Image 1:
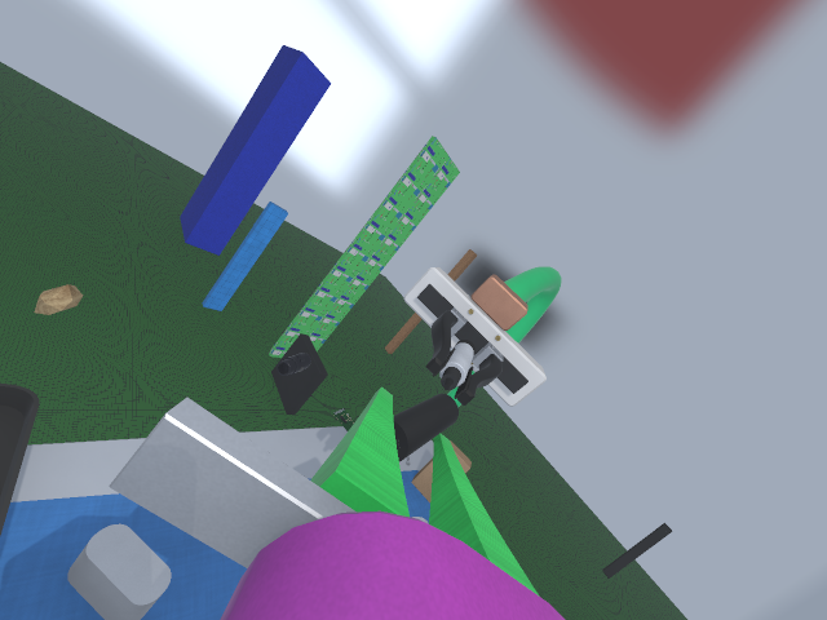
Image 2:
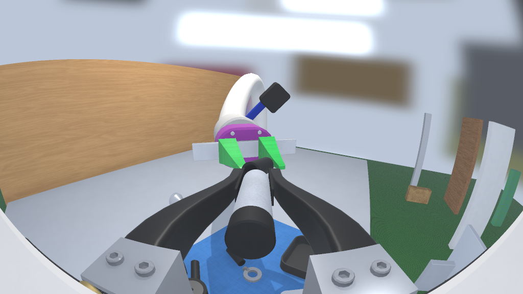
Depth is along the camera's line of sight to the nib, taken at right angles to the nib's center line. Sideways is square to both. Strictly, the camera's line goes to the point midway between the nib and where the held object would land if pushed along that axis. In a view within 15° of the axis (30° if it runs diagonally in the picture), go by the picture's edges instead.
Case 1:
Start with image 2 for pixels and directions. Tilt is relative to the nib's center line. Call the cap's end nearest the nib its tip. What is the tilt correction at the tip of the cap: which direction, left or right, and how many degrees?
Right, 18°

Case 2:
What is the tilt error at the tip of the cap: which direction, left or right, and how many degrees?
Left, 18°

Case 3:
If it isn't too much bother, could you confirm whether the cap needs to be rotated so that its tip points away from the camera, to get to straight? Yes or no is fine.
Yes

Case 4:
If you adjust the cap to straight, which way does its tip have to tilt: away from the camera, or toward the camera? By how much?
Away from the camera, 3 degrees

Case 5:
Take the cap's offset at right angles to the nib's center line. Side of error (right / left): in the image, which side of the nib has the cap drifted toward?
Left

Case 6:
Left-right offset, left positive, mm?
4.8 mm

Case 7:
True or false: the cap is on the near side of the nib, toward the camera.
False

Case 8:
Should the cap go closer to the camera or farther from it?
Closer
